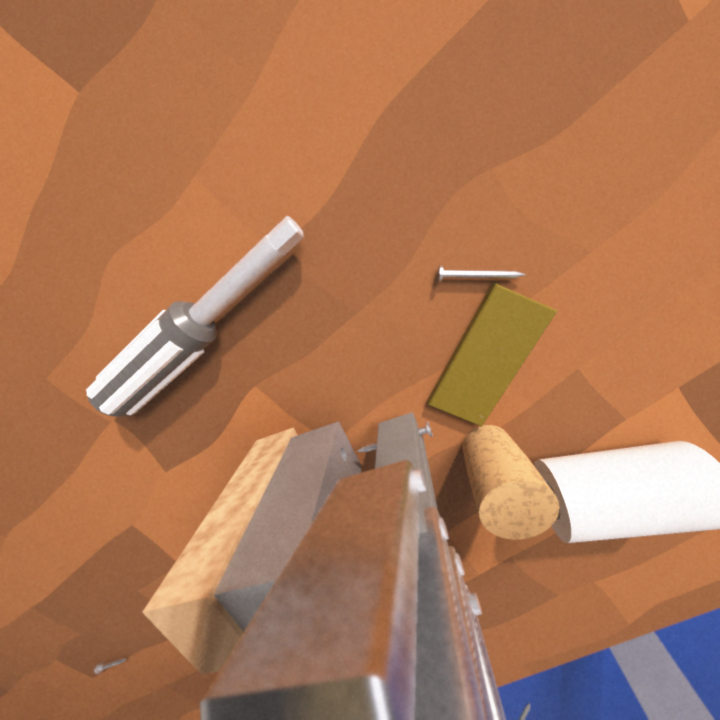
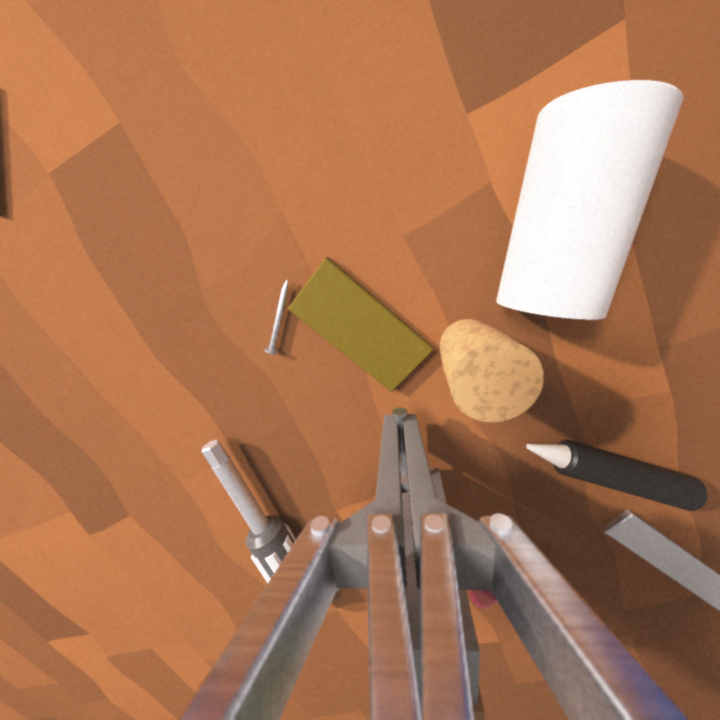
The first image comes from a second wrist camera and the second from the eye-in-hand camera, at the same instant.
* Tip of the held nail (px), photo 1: [357, 451]
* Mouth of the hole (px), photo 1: [343, 454]
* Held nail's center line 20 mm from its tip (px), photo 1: [403, 437]
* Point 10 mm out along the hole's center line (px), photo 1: [365, 447]
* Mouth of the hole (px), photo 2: [403, 488]
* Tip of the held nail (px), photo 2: [404, 476]
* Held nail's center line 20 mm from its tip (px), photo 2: [401, 435]
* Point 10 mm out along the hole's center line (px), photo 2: [402, 469]
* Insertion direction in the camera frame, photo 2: [0.11, 0.93, 0.34]
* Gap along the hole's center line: 6.0 mm
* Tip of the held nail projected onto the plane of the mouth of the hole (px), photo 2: [405, 487]
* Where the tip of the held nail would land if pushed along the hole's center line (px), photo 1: [344, 455]
